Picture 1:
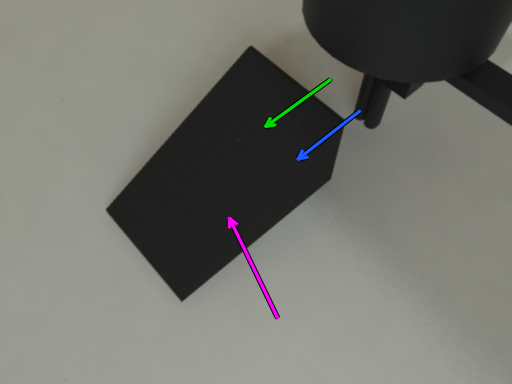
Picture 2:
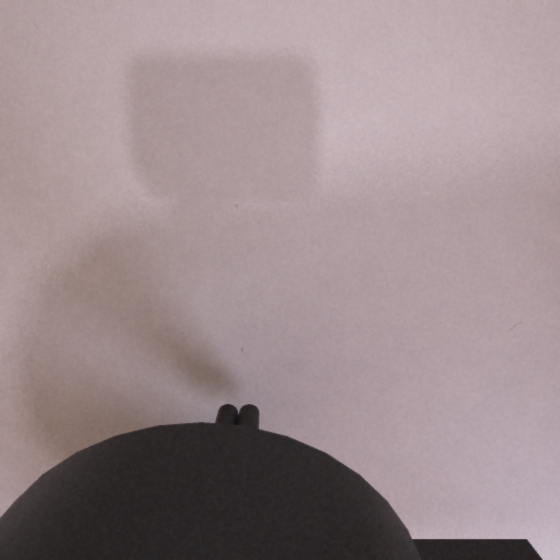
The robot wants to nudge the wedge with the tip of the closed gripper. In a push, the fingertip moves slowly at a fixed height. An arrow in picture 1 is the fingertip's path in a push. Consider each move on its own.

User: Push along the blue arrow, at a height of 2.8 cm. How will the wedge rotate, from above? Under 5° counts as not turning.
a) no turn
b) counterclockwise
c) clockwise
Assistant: c

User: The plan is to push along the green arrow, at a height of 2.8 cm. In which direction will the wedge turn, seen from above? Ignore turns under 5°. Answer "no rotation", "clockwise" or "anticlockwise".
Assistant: no rotation

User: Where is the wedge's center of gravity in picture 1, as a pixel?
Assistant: (241, 161)
